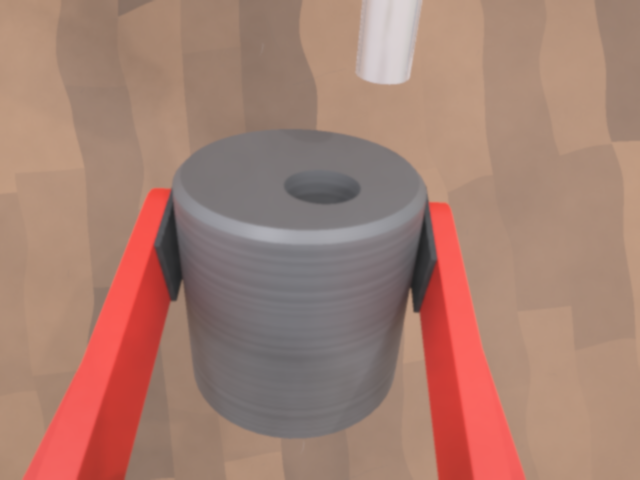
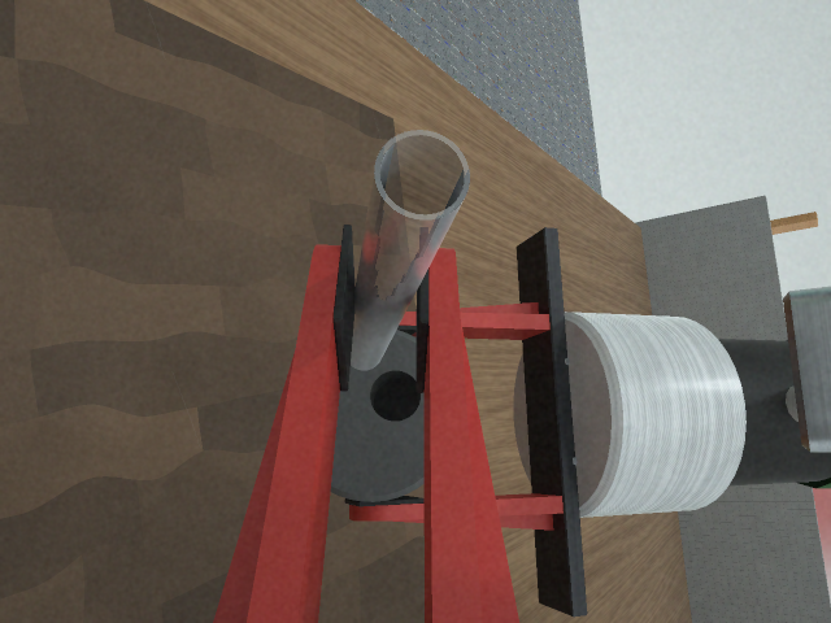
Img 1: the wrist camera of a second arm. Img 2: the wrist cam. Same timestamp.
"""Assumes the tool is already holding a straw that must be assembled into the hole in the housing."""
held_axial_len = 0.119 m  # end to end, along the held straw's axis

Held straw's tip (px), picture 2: [363, 352]
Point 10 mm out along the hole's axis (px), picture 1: [325, 138]
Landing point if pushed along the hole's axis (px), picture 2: [367, 362]
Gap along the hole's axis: 20.6 mm
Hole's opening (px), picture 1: [322, 186]
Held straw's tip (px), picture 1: [382, 73]
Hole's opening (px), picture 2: [395, 395]
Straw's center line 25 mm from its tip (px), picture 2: [369, 335]

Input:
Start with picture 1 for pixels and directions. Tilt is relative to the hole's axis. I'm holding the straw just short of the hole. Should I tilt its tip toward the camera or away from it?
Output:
Toward the camera.

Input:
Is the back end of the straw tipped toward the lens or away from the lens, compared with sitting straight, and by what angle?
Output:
Toward the lens, 6°

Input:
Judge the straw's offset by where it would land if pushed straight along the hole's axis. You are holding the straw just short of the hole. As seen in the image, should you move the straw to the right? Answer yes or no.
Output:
No
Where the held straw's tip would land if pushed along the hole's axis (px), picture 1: [371, 171]

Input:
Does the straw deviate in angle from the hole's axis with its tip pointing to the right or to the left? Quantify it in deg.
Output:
1 deg left

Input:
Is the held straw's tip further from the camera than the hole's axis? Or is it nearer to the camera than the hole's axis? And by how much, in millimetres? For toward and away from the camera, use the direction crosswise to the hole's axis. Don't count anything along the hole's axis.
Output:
9.1 mm further

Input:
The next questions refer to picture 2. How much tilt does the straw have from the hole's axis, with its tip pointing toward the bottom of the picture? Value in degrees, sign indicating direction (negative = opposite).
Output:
1
